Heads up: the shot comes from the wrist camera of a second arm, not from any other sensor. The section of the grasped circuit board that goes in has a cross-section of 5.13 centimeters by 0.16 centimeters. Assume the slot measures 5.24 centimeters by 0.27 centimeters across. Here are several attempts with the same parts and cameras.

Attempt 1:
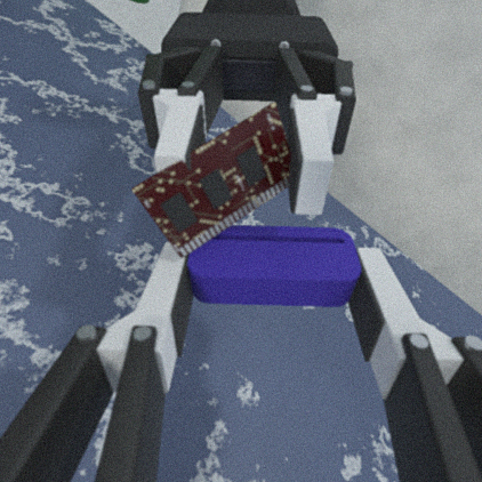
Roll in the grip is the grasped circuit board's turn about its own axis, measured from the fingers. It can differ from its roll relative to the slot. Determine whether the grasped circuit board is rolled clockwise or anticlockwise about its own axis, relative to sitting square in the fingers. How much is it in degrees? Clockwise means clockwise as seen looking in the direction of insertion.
anticlockwise, 31°
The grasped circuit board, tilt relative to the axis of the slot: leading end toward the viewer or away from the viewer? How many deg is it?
toward, 1°
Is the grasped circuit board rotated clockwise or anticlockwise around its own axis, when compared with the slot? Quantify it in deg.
anticlockwise, 31°
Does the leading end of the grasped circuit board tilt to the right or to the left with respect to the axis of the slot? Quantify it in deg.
right, 22°
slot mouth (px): [275, 238]
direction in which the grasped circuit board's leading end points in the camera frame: [0.34, 0.69, 0.64]

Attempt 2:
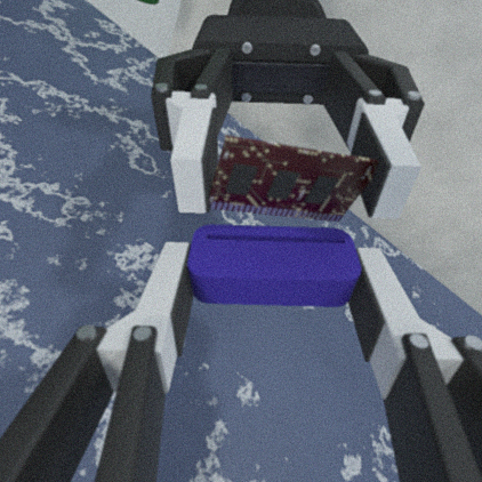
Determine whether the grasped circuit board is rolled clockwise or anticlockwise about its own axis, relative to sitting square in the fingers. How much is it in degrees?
anticlockwise, 8°
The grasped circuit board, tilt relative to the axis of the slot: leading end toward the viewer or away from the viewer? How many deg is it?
away, 6°
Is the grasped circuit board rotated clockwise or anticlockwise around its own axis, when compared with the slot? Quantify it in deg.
anticlockwise, 9°
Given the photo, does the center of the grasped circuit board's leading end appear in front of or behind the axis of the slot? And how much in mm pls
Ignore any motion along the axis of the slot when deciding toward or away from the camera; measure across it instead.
behind, 2.9 mm
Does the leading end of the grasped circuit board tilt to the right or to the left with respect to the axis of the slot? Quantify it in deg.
left, 16°
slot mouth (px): [275, 238]
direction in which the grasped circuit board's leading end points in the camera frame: [-0.28, 0.58, 0.77]

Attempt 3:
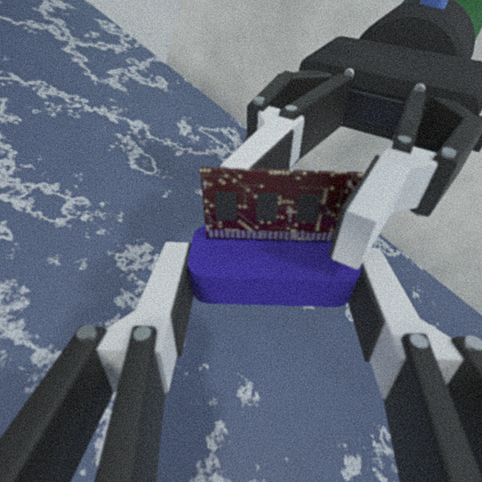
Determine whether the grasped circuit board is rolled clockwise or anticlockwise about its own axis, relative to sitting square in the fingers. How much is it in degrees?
anticlockwise, 30°
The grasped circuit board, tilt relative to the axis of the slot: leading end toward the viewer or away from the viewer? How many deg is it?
0°
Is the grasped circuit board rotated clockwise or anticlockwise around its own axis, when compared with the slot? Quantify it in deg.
0°
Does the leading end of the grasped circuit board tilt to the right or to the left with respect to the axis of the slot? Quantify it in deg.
0°
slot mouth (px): [275, 238]
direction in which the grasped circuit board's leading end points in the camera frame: [-0.03, 0.70, 0.71]

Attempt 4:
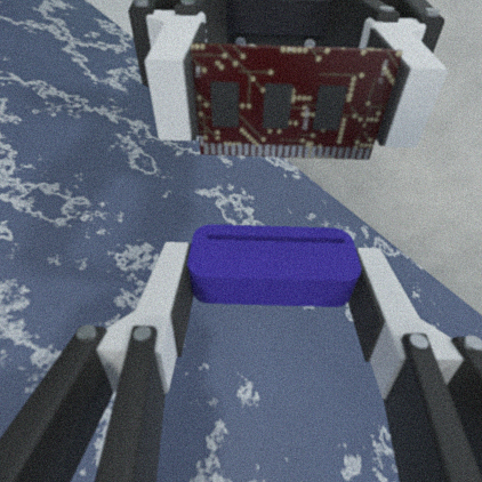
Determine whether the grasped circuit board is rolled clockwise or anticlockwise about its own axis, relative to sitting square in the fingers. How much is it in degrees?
0°
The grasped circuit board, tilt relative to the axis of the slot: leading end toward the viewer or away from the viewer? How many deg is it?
0°
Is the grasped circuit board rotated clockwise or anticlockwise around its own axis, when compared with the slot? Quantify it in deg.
0°
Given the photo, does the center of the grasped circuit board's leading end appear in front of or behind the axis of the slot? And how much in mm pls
0.0 mm
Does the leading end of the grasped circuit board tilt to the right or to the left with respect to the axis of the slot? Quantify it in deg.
0°
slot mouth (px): [275, 238]
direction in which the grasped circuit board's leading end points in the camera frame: [-0.03, 0.70, 0.71]
